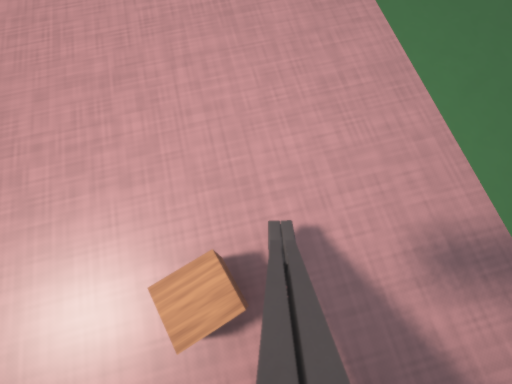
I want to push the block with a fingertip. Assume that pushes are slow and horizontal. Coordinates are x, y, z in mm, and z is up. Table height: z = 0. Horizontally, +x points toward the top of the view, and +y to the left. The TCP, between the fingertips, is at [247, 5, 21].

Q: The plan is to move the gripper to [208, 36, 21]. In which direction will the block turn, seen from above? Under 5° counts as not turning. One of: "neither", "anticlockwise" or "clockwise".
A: clockwise

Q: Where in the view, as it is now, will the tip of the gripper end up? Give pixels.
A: [208, 320]

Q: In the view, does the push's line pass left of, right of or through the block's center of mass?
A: Right of it

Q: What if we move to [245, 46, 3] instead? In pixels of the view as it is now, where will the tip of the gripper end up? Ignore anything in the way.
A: [201, 241]
